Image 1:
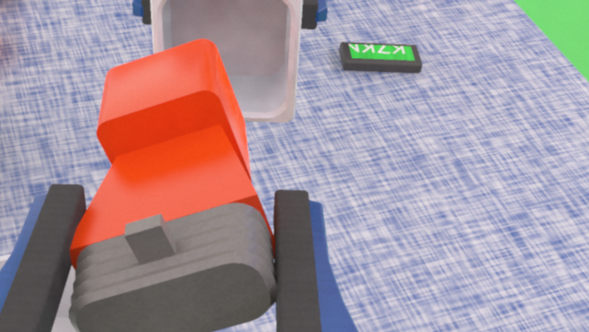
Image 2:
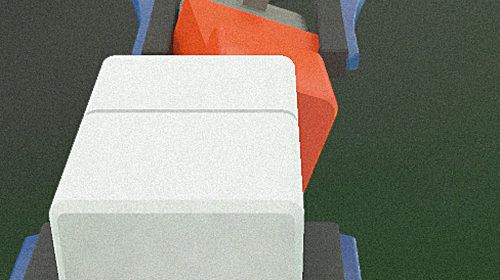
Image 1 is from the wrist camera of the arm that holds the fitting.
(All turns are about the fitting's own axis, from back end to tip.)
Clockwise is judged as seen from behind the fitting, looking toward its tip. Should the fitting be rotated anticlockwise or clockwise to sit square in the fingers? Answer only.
Clockwise
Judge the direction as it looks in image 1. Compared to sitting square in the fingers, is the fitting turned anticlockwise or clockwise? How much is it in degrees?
Anticlockwise, 19 degrees
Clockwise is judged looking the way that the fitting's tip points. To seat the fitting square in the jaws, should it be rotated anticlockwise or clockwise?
Clockwise
